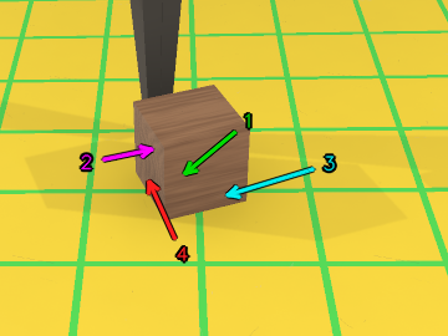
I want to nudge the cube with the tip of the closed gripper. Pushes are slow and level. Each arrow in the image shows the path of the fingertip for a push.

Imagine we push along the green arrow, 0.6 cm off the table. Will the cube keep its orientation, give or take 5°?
No
